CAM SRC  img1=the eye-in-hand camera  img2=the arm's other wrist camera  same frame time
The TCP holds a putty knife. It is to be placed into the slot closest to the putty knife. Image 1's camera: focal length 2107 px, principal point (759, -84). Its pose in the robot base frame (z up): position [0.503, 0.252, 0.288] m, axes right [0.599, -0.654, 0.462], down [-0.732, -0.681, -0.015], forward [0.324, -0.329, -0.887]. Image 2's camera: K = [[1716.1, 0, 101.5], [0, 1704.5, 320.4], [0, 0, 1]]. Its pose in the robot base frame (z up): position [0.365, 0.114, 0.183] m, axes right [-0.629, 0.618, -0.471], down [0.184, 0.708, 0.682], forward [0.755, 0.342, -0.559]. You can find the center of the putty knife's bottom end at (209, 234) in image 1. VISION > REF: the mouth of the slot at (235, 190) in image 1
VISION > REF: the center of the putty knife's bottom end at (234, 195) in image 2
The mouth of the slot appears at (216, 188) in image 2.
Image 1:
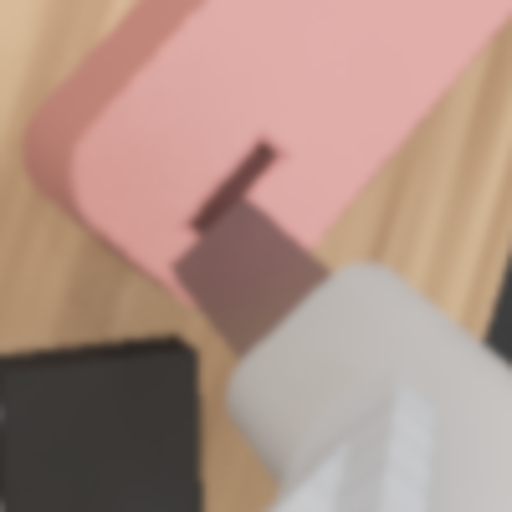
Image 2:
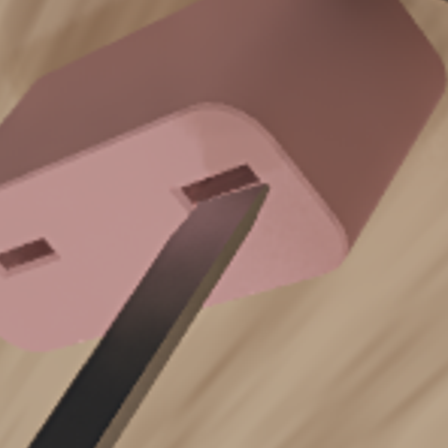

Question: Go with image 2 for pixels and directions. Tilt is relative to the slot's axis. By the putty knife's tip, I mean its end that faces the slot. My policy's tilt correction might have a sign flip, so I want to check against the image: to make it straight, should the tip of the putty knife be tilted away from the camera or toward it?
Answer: The tip should be tilted toward the camera.
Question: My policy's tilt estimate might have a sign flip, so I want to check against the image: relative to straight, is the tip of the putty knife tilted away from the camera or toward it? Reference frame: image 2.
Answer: The tip is tilted away from the camera.
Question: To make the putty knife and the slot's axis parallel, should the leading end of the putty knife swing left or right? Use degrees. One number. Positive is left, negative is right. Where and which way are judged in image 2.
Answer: 0
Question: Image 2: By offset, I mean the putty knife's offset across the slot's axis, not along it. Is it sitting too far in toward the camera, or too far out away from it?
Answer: Too far in toward the camera
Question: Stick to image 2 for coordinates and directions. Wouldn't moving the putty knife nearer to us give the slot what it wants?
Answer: No
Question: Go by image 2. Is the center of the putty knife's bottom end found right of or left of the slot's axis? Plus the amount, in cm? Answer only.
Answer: Right, 0.25 cm
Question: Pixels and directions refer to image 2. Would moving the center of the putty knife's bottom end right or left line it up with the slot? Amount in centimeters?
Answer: Left, 0.25 cm
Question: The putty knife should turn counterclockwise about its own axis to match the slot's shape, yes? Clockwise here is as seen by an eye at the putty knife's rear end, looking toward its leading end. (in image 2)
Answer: Yes
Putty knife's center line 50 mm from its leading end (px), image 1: (311, 342)
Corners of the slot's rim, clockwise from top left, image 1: (263, 139), (282, 156), (207, 242), (188, 225)
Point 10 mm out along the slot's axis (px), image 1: (256, 199)
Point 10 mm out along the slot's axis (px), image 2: (182, 237)
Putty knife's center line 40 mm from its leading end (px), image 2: (98, 402)
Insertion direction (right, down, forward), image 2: [0.47, -0.68, 0.56]
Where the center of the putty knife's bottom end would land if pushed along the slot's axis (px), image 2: (247, 177)
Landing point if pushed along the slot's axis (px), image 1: (202, 230)
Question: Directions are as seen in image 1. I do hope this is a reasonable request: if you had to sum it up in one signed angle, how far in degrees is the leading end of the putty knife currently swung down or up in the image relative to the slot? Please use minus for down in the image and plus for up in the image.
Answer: +5°
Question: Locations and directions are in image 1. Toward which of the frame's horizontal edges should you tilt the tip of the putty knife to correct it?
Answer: Toward the bottom edge
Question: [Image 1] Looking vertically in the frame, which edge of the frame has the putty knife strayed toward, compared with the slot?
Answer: The bottom edge
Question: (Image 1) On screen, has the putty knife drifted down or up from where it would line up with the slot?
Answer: Down
